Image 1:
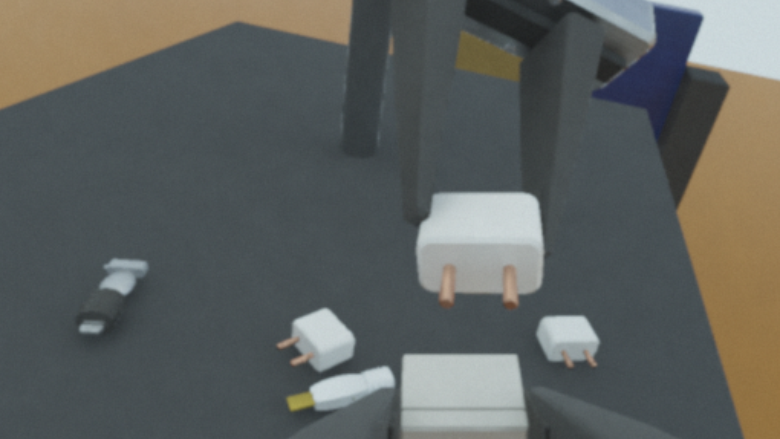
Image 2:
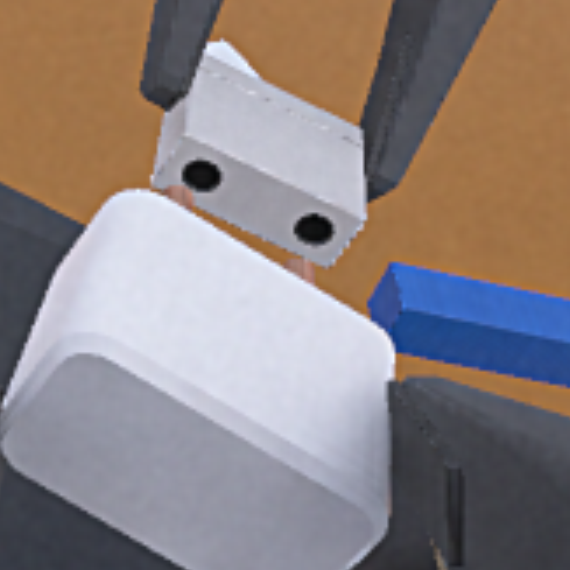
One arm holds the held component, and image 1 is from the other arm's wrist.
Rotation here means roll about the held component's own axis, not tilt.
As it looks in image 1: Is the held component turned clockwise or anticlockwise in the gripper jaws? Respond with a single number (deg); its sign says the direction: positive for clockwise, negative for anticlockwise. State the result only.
-30.2
